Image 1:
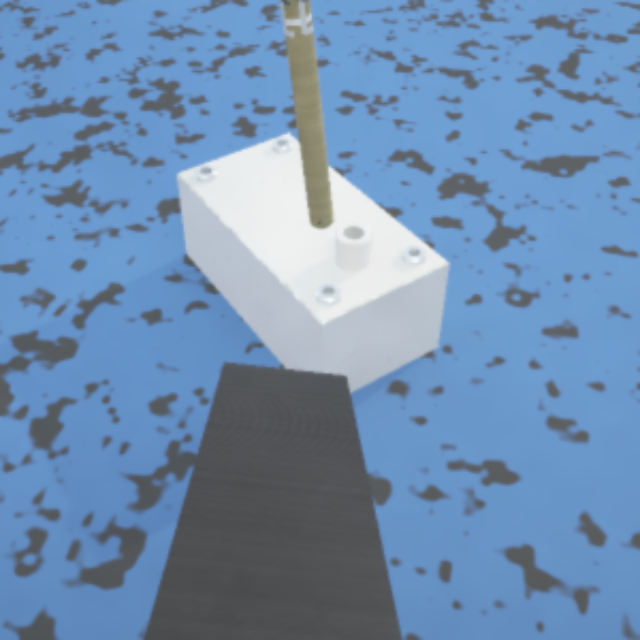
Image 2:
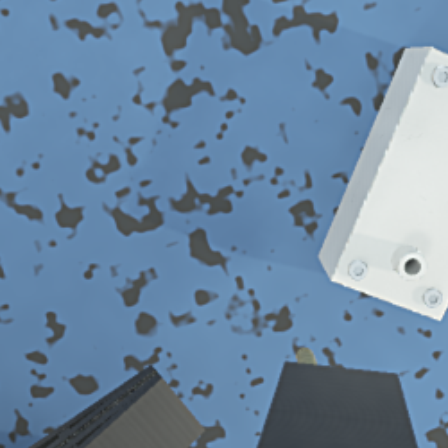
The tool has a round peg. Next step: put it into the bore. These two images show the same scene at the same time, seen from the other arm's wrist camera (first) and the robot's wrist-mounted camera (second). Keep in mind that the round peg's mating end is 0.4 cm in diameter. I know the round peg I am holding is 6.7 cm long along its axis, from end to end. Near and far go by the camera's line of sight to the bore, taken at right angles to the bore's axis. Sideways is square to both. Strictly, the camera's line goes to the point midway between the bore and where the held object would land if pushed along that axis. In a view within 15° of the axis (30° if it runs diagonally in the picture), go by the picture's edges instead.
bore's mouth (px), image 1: (353, 232)
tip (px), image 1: (322, 223)
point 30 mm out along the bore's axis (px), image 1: (358, 109)
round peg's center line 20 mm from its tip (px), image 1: (308, 114)
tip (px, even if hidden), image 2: (304, 355)
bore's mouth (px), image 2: (412, 266)
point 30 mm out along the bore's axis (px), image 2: (445, 301)
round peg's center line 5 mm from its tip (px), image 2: (306, 361)
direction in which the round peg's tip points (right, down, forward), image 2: [-0.11, -0.20, 0.97]
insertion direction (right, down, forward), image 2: [-0.13, -0.31, 0.94]
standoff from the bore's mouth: 28.0 mm
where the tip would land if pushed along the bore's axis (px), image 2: (292, 315)
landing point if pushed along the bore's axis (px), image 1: (321, 344)
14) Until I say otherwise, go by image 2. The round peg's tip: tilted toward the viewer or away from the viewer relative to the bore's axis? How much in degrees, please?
6.3° away
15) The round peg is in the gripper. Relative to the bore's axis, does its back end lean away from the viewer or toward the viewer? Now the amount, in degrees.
6.3° toward
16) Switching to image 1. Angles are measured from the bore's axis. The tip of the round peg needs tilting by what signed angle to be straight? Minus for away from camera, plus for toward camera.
-2.2°
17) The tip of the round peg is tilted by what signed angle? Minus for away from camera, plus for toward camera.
+2.2°
